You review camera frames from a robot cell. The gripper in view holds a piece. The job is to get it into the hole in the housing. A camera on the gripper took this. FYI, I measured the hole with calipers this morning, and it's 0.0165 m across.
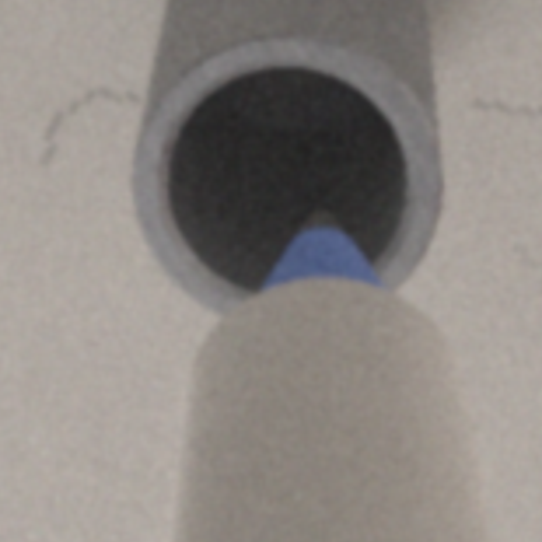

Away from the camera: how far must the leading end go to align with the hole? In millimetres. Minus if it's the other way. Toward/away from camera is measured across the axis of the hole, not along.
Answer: -0.2
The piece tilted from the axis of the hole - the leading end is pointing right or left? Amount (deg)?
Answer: 1° left
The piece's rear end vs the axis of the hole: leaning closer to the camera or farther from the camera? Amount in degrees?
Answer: 1° closer
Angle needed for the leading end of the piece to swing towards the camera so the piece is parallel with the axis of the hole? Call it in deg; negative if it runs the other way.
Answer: 1
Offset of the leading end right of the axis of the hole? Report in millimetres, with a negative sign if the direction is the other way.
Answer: 2.3
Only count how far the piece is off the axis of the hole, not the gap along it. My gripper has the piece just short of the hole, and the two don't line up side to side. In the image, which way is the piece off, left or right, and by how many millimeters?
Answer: Right, 2.3 mm
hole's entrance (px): [287, 186]
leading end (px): [321, 222]
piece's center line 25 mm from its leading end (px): [324, 346]
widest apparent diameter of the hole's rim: 242 px
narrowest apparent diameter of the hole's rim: 230 px
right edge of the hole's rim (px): [408, 191]
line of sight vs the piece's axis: 17°
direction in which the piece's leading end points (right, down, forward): [-0.01, -0.38, 0.93]
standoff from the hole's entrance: 6.9 mm
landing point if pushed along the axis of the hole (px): [321, 191]
